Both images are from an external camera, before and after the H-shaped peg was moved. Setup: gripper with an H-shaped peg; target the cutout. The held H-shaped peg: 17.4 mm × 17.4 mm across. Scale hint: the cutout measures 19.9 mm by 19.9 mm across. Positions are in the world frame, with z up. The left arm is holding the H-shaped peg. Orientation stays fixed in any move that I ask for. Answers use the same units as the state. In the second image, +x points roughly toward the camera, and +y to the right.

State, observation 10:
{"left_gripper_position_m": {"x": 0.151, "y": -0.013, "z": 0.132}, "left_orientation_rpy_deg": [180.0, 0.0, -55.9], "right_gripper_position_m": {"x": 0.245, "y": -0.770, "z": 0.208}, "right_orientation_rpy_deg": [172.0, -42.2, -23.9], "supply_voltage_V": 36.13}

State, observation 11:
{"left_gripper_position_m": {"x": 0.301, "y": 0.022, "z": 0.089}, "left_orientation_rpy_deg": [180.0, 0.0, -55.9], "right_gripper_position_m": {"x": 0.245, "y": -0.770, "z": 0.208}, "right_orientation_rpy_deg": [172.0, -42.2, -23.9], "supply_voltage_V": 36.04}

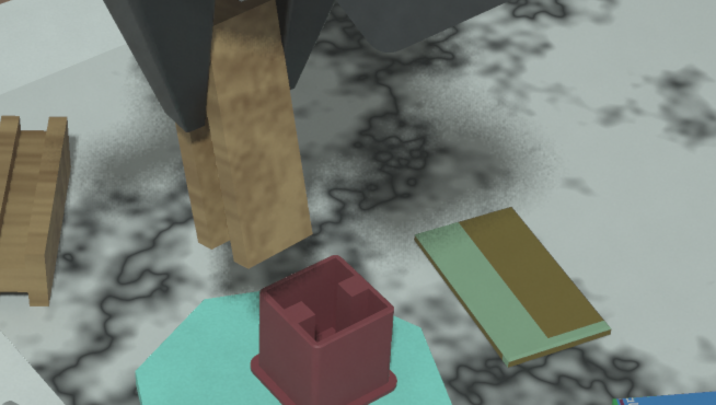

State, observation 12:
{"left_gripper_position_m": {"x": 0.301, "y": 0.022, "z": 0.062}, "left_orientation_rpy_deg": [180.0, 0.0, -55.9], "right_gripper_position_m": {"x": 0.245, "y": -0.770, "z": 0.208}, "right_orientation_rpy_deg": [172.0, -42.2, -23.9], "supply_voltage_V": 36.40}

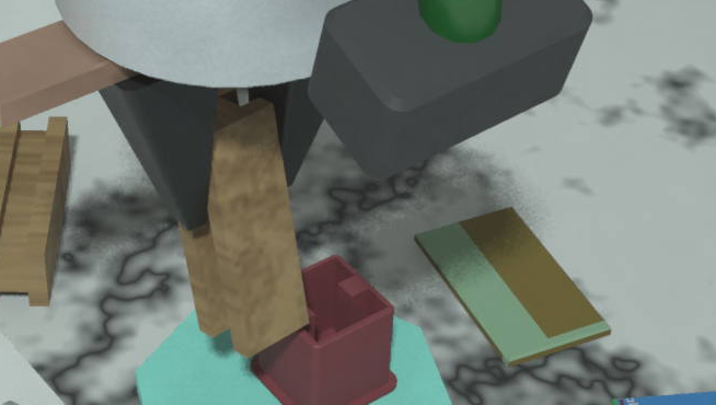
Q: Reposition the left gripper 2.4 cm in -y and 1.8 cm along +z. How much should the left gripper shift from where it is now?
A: {"x": 0.000, "y": -0.024, "z": 0.018}
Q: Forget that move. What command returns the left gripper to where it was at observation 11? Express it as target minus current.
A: {"x": 0.000, "y": 0.000, "z": 0.027}
